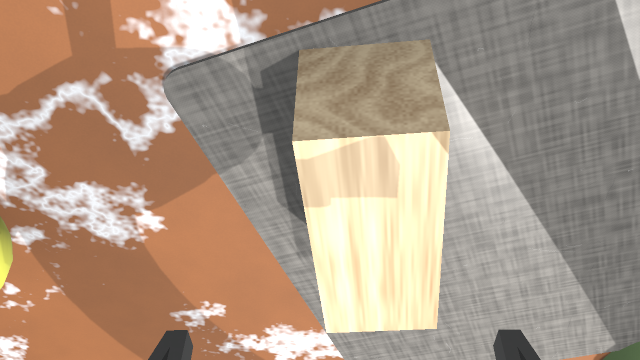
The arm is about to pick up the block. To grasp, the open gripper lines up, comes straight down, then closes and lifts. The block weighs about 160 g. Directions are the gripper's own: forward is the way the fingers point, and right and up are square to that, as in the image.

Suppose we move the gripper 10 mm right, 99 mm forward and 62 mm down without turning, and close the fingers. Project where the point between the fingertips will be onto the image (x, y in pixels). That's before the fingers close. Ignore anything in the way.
(365, 198)

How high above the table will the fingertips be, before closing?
27 mm

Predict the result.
It's held firmly, and lifts cleanly.
